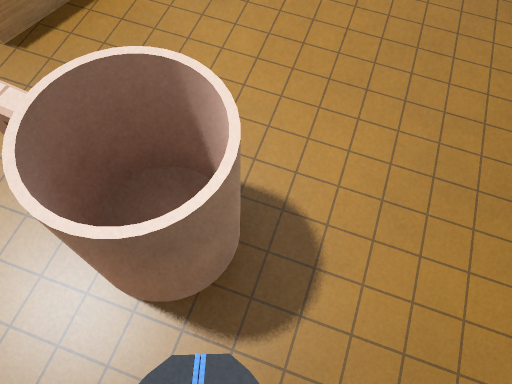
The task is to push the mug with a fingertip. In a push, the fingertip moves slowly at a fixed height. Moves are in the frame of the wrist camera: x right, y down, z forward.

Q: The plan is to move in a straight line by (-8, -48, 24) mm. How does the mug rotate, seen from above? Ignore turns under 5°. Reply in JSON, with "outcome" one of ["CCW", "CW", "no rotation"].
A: {"outcome": "CCW"}
